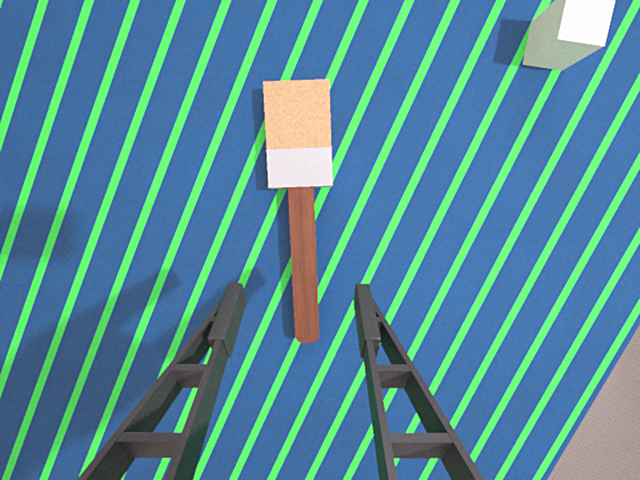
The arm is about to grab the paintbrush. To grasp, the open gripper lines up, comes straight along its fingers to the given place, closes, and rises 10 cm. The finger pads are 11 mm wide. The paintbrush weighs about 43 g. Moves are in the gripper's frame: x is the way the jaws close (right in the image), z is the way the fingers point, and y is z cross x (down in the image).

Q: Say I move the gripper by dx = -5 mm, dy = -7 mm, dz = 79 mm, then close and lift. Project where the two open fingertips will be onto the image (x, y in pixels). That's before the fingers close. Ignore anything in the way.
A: (261, 203) and (336, 203)

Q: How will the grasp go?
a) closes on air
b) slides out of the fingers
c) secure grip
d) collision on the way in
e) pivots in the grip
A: c
